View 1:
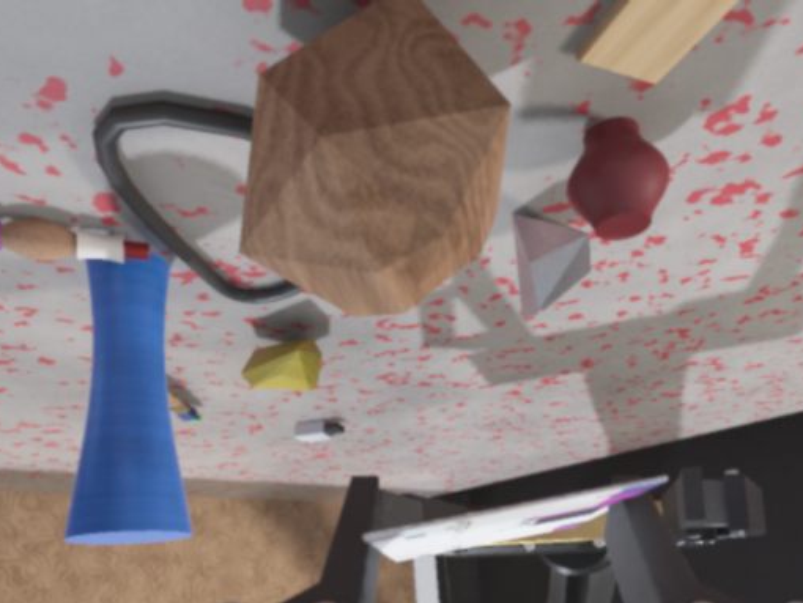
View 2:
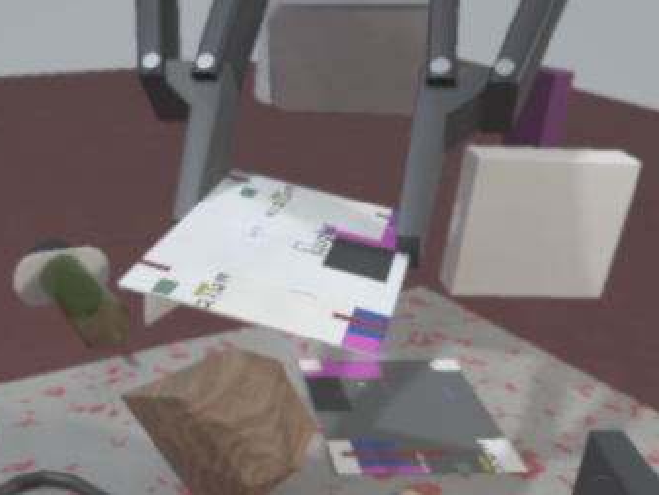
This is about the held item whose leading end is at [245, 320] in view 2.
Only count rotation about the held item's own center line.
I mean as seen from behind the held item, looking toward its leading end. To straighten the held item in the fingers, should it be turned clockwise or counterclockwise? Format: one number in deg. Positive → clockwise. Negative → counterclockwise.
11

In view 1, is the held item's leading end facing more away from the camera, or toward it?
Away

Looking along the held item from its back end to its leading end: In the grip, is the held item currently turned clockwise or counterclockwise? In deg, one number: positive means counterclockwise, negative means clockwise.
11

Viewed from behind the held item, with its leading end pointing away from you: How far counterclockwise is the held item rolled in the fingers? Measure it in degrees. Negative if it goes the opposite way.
11

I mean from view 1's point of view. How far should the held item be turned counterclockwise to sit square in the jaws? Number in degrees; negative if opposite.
-11
